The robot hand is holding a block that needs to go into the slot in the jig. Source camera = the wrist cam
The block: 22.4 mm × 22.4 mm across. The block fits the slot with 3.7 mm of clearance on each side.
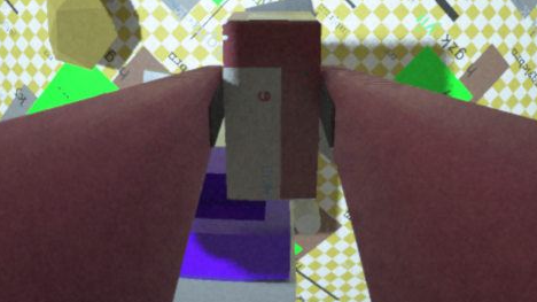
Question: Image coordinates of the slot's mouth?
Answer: (219, 194)
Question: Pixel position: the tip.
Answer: (271, 181)
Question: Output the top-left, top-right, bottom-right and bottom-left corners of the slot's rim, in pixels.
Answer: (183, 171), (267, 174), (265, 220), (162, 215)
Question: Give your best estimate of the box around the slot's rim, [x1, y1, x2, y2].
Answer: [162, 171, 267, 220]
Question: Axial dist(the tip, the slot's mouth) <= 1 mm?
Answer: no
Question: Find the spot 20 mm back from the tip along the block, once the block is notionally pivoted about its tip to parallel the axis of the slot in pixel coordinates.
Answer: (271, 114)
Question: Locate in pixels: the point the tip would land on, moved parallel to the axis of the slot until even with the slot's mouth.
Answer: (271, 217)
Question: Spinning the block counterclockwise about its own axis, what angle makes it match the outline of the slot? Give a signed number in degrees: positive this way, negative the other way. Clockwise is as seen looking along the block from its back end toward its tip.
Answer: -1
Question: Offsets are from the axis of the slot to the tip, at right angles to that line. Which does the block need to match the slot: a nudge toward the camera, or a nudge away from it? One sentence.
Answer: It needs a nudge away from the camera.
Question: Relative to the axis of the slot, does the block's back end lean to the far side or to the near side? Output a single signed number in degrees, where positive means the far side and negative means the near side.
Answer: 0
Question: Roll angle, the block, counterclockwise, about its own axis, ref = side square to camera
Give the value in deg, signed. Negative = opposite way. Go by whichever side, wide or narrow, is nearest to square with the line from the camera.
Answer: 0
